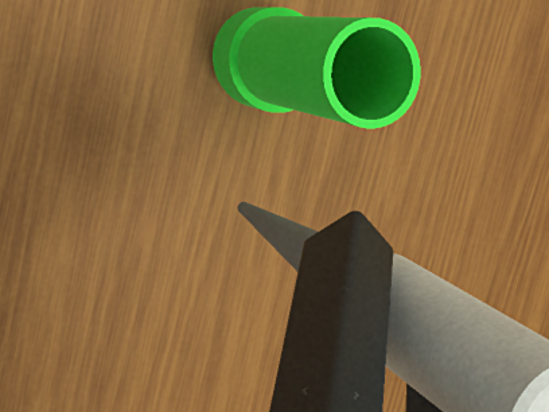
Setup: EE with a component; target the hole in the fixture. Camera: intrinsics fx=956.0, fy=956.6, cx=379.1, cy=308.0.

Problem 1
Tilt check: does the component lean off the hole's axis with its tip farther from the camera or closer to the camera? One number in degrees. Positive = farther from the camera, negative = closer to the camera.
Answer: -4
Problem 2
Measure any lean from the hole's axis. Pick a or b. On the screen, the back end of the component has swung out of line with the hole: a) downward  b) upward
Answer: a
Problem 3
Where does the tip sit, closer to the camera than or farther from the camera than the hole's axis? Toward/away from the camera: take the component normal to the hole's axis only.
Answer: closer
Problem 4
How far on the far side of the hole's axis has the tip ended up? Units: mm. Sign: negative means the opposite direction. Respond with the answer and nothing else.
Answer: -19.2
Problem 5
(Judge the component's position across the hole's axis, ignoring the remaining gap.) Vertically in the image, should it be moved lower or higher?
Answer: Higher
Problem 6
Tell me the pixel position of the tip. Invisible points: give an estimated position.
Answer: (243, 207)
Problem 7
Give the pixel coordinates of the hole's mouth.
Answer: (373, 74)
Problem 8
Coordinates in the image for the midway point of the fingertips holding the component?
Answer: (401, 303)
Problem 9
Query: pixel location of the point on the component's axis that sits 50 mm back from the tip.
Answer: (366, 290)
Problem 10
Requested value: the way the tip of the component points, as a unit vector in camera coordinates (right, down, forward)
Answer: [-0.48, -0.33, 0.81]
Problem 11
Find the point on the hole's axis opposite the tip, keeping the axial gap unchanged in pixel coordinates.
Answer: (380, 75)
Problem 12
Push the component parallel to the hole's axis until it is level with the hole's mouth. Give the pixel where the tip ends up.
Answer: (238, 204)
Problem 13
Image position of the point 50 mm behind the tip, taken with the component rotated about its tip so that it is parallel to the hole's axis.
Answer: (350, 269)
